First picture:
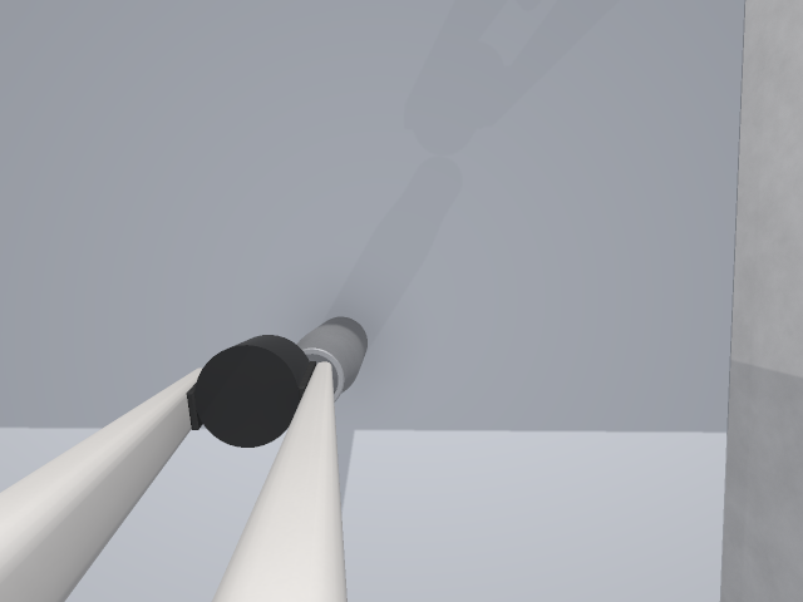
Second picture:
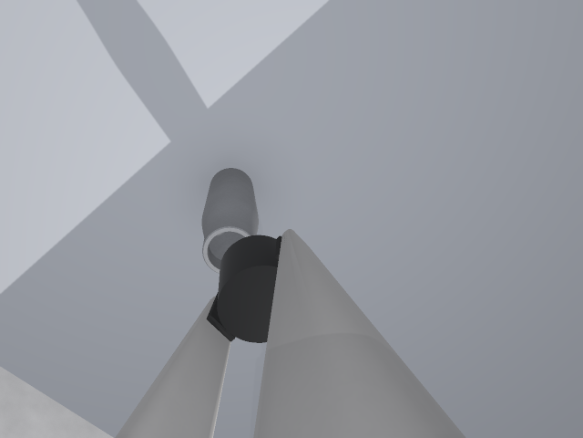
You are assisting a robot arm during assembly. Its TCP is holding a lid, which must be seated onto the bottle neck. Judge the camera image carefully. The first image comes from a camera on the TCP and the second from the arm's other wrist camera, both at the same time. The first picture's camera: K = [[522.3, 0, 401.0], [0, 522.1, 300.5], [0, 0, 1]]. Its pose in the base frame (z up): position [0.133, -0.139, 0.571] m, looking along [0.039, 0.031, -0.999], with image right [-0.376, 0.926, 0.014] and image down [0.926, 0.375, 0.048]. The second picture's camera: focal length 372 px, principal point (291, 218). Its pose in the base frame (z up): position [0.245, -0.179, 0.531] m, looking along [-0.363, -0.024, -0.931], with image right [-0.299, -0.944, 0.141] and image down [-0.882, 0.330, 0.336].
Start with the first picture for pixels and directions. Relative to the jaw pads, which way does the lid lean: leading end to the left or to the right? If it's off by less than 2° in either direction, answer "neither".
neither

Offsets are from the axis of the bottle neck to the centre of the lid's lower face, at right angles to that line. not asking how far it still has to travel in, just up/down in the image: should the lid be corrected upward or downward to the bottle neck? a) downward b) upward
a

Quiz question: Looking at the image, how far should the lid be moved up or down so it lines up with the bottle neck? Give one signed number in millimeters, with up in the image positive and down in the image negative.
-5.2 mm

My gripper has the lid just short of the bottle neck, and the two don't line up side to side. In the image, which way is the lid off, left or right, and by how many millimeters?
Left, 10.2 mm
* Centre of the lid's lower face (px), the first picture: (269, 378)
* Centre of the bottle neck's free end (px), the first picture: (312, 380)
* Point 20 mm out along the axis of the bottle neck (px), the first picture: (302, 391)
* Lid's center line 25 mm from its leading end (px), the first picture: (247, 396)
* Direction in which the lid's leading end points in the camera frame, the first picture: [-0.01, -0.05, 1.00]
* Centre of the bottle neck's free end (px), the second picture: (229, 251)
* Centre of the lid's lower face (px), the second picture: (257, 269)
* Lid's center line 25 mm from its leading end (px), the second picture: (262, 304)
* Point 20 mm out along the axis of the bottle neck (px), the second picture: (228, 273)
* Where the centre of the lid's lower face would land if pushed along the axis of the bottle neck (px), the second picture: (254, 245)
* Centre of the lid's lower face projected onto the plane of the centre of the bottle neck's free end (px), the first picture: (284, 366)
